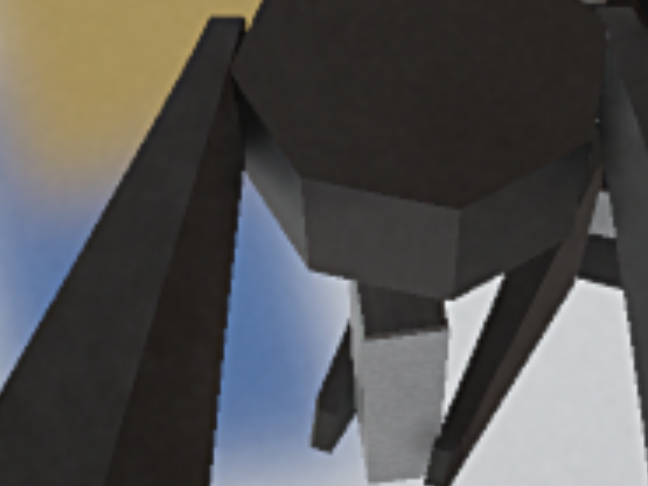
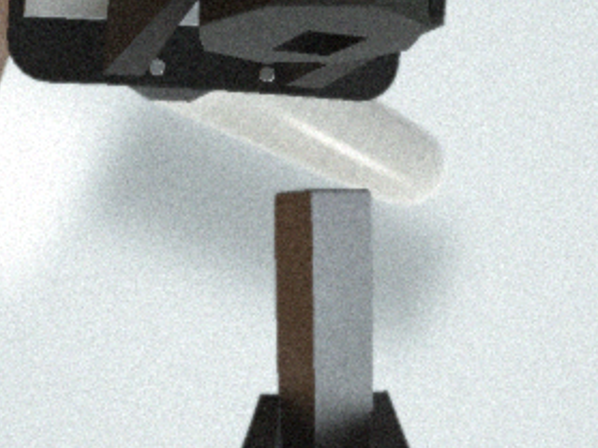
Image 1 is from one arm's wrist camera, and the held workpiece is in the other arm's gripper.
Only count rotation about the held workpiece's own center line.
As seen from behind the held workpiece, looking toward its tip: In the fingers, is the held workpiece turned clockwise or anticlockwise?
clockwise
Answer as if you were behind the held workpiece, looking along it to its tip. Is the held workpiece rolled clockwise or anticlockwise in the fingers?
clockwise
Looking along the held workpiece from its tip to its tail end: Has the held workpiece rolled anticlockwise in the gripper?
yes
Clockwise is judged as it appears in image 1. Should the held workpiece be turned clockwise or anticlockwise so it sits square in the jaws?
clockwise
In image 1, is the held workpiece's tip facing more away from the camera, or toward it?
toward
